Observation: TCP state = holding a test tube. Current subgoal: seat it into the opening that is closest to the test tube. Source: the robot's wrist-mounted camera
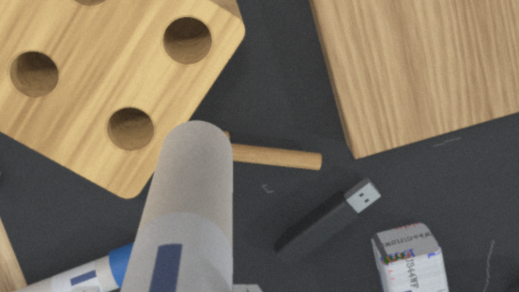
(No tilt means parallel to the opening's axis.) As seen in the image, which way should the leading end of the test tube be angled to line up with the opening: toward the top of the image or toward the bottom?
top

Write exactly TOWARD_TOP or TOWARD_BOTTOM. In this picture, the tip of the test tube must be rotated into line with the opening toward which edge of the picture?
TOWARD_TOP

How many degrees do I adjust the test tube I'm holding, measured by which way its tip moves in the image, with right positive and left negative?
-3.5°

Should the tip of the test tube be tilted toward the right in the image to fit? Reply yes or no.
no

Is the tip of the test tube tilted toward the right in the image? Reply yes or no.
yes

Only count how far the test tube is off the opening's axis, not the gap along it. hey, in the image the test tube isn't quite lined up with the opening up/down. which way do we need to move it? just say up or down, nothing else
up

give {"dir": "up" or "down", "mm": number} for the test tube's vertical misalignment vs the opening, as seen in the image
{"dir": "down", "mm": 3.2}

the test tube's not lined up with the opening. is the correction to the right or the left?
to the left
